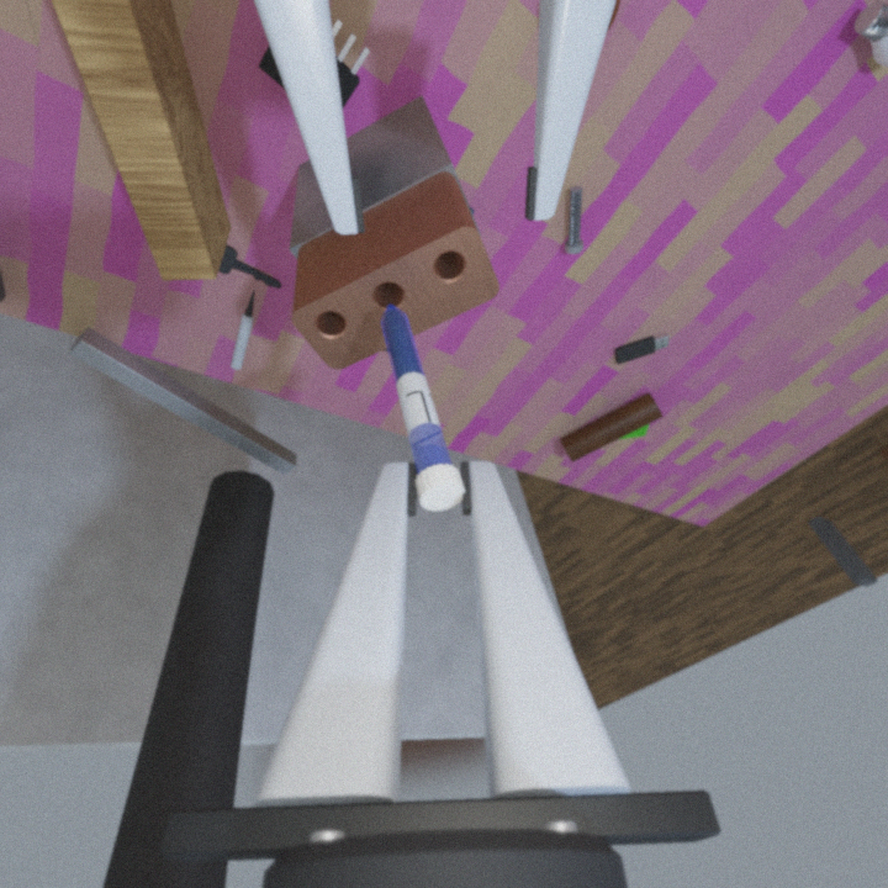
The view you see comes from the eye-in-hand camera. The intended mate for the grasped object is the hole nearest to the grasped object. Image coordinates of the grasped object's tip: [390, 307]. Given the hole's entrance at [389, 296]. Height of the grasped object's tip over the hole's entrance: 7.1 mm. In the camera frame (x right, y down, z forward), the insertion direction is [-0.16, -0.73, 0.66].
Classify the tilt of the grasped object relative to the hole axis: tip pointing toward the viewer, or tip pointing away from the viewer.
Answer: Toward
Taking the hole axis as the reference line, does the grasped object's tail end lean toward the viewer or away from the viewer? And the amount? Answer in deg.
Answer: Away, 2°
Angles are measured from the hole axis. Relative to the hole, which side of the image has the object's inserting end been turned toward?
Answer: Left
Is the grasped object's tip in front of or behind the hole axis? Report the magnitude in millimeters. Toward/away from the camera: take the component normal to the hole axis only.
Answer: In front, 0.1 mm
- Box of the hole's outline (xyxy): [374, 283, 403, 309]
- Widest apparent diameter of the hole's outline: 29 px
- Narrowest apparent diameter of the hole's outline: 26 px
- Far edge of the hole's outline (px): [390, 309]
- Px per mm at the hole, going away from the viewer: 2.4
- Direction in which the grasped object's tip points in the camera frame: [-0.23, -0.74, 0.63]
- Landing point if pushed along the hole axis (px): [388, 296]
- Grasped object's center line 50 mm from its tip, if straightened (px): [403, 398]
